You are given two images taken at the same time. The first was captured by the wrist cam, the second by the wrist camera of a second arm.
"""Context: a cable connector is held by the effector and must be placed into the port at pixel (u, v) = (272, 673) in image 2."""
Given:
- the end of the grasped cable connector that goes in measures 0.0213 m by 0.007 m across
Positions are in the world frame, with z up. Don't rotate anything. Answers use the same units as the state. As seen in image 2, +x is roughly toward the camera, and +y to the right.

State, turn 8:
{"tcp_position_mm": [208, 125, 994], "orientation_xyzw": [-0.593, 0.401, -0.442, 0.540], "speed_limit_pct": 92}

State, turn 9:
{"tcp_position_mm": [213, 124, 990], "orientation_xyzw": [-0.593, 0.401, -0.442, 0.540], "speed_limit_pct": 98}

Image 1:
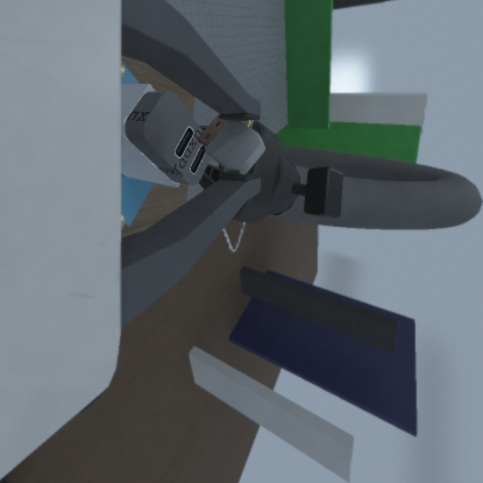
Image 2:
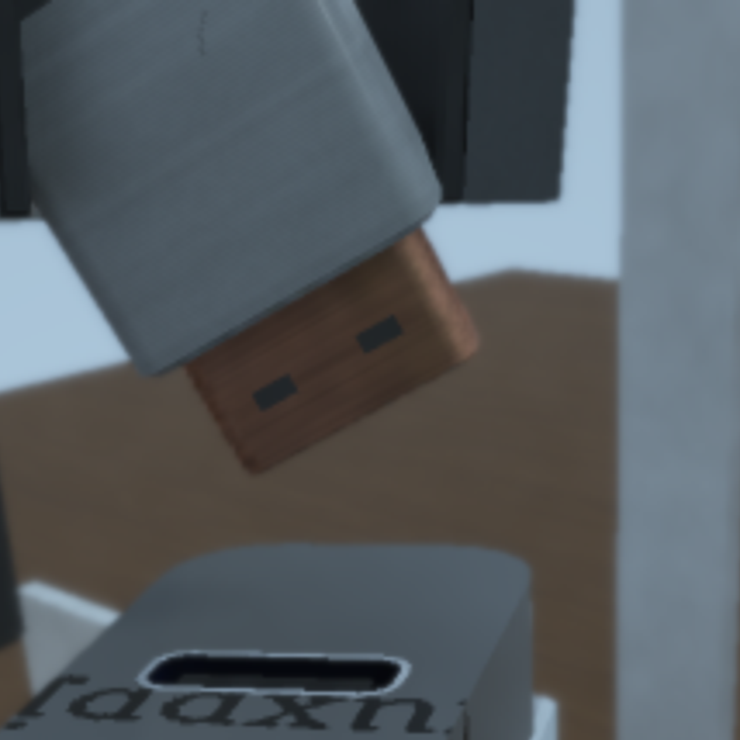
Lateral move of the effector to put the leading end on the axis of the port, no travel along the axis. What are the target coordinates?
[217, 115, 990]
